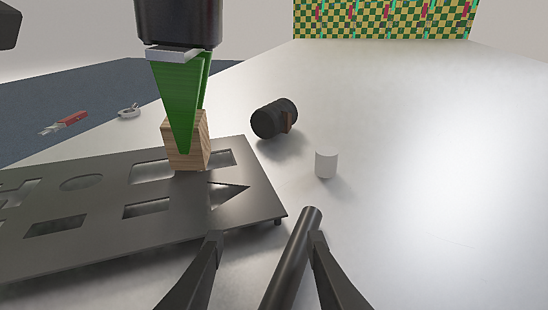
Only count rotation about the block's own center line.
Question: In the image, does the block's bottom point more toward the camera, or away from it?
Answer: away
